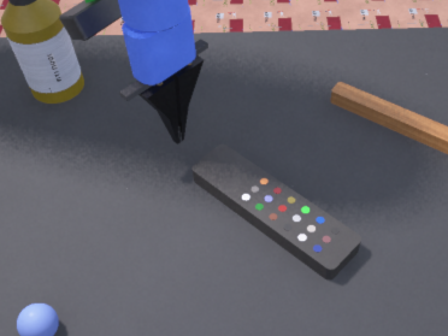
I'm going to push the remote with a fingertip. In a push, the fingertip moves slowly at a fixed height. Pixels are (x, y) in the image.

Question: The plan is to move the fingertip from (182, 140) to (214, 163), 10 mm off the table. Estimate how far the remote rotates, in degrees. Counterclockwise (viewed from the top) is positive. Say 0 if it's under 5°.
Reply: 0
